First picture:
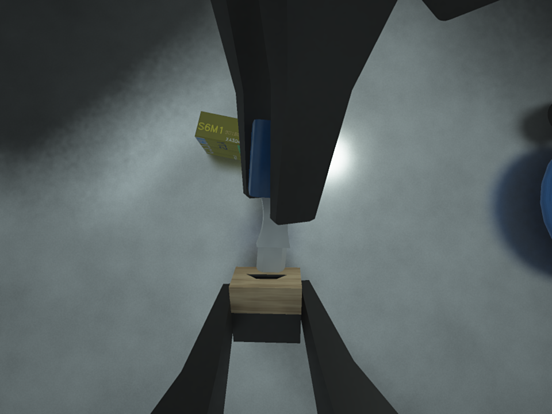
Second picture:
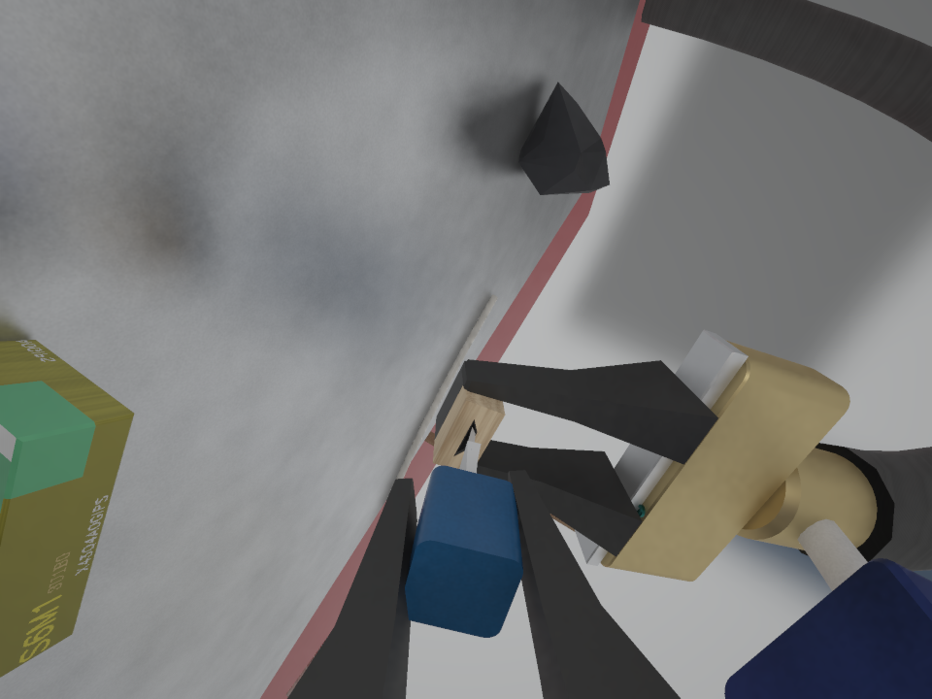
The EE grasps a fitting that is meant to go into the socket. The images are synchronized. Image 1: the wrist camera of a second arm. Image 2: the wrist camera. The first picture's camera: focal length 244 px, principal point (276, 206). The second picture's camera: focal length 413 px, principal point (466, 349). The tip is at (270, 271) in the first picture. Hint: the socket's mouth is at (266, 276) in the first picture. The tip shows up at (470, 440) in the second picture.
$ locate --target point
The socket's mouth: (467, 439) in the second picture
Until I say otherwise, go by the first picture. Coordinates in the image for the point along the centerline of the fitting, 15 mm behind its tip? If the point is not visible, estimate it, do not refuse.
(274, 233)
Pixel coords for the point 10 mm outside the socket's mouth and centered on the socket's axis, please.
(266, 253)
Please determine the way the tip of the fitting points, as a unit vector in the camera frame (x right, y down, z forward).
[-0.09, 0.97, 0.22]
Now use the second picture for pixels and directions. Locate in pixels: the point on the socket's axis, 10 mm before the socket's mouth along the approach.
(468, 461)
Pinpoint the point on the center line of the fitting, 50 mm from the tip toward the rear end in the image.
(460, 578)
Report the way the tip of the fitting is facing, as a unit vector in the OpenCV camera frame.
[0.05, -0.32, 0.95]
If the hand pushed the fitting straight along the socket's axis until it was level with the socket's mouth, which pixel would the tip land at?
(470, 435)
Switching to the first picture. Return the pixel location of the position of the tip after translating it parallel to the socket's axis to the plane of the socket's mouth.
(270, 276)
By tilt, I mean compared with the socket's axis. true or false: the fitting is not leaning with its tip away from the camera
true
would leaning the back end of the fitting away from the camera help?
no
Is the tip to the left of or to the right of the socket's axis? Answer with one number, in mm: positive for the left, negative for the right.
-2
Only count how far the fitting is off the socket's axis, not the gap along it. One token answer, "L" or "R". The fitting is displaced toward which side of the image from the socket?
R
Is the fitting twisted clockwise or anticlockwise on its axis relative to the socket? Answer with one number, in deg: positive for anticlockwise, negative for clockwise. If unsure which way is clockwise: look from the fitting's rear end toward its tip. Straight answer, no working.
10
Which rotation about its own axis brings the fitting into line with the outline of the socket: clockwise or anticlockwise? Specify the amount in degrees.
Clockwise, 10 deg
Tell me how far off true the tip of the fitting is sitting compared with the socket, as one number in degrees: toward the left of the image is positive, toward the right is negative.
6°
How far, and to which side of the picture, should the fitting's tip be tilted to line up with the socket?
6° to the right
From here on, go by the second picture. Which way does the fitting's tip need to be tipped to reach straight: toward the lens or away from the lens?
Toward the lens, by 8°.
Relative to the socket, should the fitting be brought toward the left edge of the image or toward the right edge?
It should be brought toward the left edge.
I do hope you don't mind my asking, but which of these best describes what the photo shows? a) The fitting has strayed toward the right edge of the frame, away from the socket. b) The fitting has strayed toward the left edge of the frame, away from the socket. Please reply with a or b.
a
